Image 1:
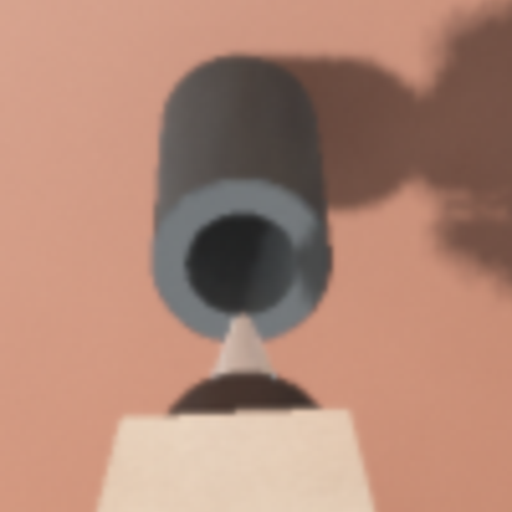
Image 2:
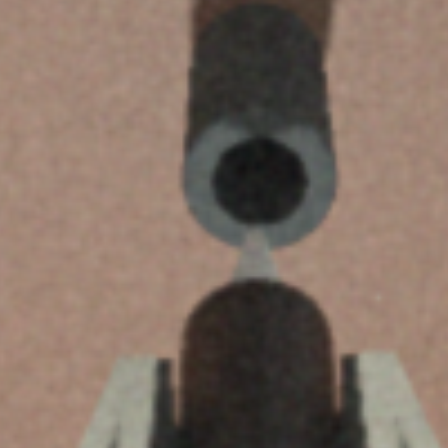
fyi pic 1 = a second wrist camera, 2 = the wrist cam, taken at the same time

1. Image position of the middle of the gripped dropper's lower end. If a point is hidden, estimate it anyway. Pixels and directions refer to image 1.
[242, 324]
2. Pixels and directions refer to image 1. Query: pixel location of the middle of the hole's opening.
[241, 264]
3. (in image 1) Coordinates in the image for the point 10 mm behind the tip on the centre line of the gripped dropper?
[243, 377]
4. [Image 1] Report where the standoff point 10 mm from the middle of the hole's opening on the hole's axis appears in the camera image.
[242, 311]
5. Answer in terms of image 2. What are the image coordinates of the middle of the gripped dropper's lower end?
[255, 238]
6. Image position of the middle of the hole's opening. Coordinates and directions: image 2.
[259, 182]
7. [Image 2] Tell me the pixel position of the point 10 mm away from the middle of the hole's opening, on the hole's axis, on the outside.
[260, 222]
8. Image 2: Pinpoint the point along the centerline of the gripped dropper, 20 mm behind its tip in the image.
[256, 334]
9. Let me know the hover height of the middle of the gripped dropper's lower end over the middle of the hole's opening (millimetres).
13.9
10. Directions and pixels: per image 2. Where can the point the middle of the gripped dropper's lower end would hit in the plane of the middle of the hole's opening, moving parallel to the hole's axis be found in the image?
[254, 182]
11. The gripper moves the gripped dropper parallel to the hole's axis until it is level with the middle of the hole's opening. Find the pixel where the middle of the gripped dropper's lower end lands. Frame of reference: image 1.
[241, 259]
